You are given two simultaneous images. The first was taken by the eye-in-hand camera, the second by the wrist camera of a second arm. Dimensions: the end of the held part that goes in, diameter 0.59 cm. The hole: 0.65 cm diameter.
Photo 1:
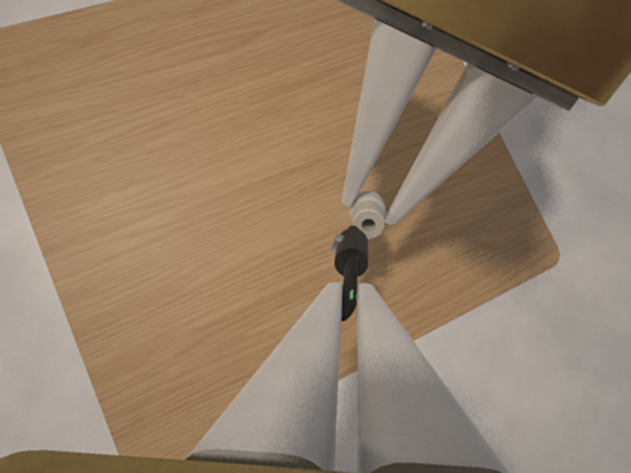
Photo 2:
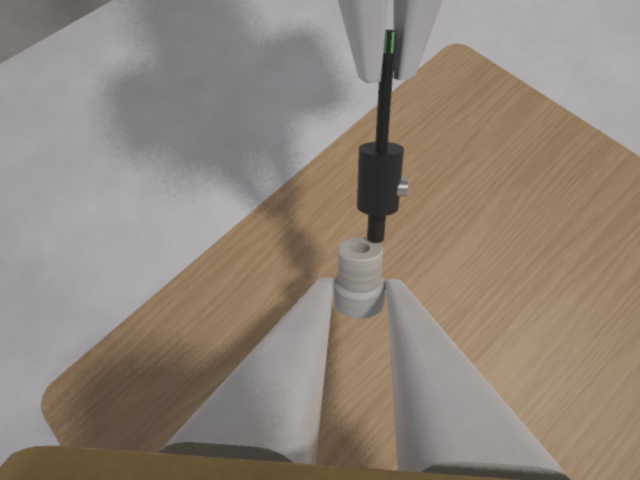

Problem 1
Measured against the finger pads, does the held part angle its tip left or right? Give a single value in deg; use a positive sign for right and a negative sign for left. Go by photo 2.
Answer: -1
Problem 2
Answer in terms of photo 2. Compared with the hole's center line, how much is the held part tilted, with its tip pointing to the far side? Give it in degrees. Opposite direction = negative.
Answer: -1
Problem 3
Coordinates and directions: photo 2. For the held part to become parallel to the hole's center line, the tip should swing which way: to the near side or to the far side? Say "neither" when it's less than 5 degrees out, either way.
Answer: neither
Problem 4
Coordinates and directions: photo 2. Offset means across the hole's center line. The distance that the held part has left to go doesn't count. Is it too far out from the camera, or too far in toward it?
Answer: Too far out from the camera, 6 mm.
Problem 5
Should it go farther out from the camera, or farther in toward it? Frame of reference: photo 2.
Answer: Farther in toward the camera, 6 mm.
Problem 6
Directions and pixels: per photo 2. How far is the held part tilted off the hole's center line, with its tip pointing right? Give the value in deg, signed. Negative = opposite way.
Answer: -1
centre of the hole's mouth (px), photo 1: (368, 225)
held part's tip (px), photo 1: (353, 230)
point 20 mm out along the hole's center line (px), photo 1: (369, 244)
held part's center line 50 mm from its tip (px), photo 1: (349, 289)
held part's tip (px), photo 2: (375, 238)
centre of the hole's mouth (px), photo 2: (360, 247)
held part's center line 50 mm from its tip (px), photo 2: (385, 81)
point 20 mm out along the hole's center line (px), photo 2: (361, 191)
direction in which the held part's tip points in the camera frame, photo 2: [0.01, 0.86, 0.50]
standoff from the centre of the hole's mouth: 0 mm
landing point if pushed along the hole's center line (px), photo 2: (375, 239)
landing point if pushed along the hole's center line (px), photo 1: (353, 230)
